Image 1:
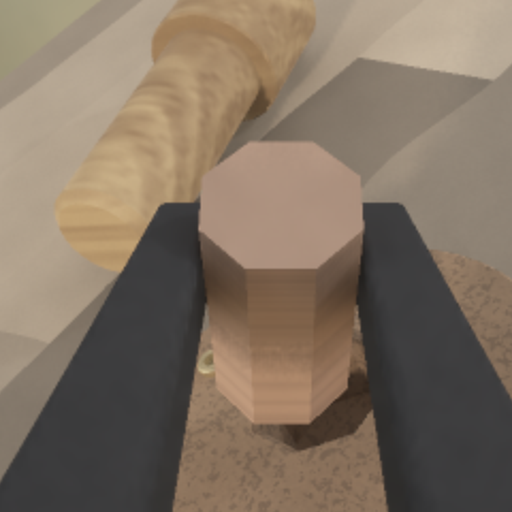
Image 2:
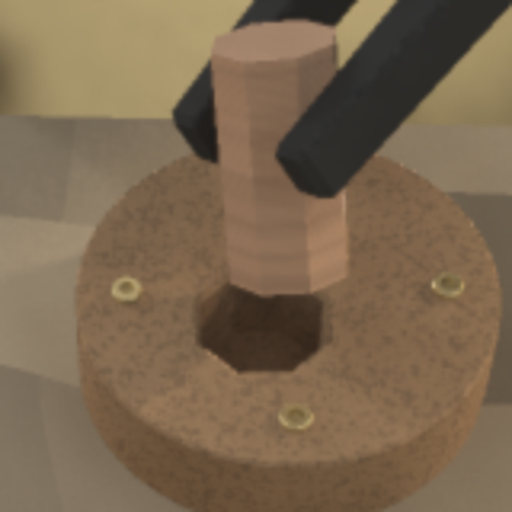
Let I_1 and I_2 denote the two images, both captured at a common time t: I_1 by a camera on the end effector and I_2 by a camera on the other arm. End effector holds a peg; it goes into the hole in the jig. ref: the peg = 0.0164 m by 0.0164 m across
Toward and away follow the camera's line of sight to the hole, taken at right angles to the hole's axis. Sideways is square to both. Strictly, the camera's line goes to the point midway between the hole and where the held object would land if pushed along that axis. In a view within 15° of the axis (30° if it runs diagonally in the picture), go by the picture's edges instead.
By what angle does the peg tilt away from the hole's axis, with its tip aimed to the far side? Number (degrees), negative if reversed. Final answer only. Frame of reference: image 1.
22
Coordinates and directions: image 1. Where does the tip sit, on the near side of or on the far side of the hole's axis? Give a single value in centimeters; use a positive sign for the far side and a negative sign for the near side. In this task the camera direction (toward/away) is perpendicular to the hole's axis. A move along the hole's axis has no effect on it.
-0.28
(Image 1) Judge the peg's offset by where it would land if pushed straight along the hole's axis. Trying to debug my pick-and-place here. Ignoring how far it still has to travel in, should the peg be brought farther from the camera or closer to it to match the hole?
Farther
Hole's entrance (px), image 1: (317, 384)
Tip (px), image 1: (282, 364)
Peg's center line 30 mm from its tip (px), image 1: (281, 223)
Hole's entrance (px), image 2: (262, 319)
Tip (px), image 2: (289, 270)
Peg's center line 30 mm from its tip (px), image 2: (275, 67)
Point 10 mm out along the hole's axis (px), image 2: (265, 275)
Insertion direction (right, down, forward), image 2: [0.06, 0.54, 0.84]
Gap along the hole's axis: 0.93 cm
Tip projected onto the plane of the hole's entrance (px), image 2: (286, 311)
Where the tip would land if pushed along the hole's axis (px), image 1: (310, 408)
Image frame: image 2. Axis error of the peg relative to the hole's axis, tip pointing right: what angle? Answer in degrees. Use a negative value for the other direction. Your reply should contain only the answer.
8
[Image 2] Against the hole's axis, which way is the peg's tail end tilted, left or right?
Left
